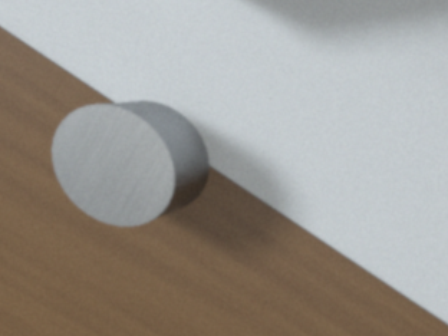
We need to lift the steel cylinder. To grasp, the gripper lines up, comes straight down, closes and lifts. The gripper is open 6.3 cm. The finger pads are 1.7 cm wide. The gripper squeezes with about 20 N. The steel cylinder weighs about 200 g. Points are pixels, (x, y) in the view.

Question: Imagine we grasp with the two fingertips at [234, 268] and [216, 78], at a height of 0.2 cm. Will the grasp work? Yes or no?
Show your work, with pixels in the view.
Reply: Way in: clear.
The fingers overlap it by 2.3 cm from their tips.
They only catch its edge, so the first finger pushes it aside.
Answer: No
